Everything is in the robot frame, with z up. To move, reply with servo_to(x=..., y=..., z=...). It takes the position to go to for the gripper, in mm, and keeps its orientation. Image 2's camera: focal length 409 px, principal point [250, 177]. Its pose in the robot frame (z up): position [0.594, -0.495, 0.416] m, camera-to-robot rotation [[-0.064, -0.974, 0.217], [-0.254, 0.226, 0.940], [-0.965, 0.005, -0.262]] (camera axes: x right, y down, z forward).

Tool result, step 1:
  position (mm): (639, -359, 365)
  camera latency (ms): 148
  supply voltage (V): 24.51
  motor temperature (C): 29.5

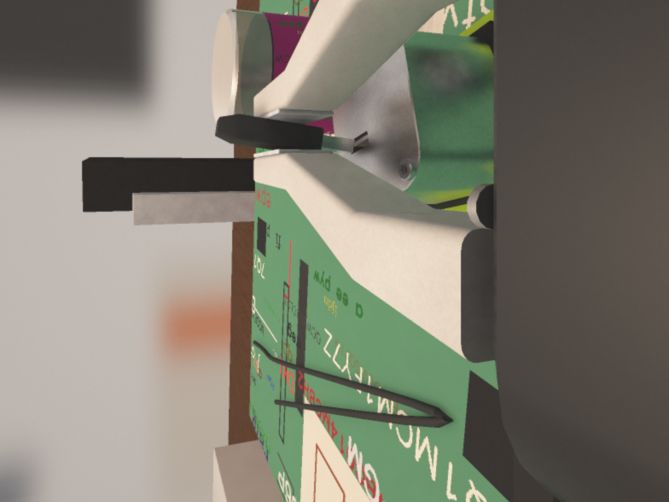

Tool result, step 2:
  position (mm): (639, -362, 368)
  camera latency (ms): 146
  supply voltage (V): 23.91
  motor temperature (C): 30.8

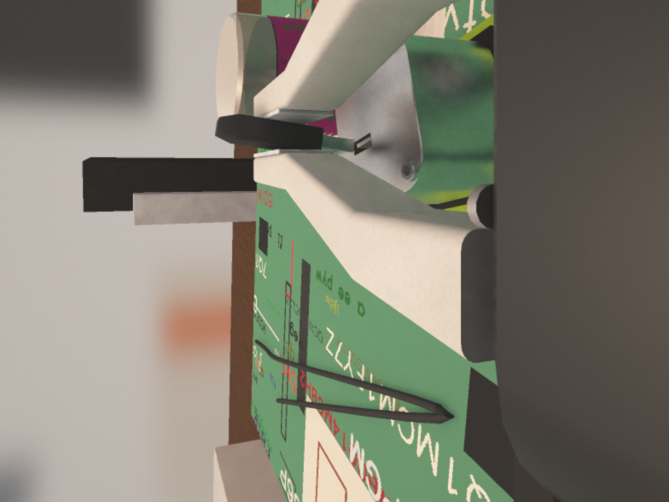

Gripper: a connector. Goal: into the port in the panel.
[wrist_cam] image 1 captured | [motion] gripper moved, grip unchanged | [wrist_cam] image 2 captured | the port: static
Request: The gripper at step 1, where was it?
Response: (639, -359, 365)
